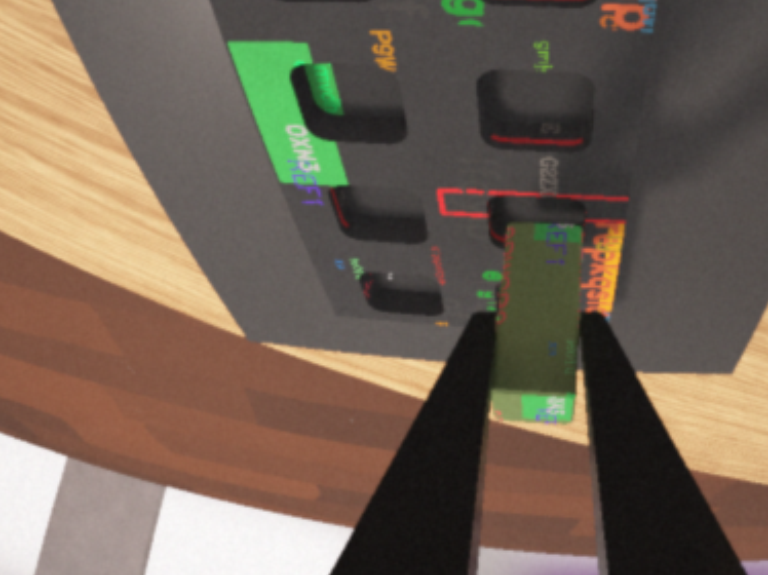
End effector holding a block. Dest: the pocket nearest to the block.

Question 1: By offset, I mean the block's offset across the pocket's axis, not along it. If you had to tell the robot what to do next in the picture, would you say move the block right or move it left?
I'd say move it left.
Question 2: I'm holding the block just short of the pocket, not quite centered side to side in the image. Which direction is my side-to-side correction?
Leftward.
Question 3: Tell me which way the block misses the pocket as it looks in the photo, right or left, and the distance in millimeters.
Right, 2.4 millimeters
